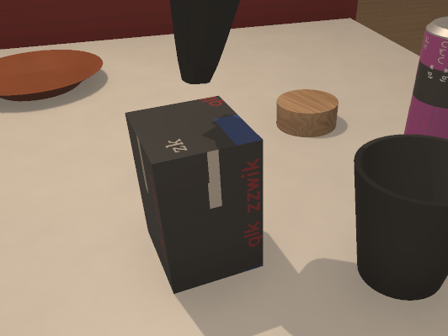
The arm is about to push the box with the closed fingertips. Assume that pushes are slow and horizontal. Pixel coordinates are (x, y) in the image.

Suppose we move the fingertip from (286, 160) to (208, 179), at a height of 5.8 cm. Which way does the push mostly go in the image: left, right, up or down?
left

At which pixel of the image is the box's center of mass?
(196, 192)

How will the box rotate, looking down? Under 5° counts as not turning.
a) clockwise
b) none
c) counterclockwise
b
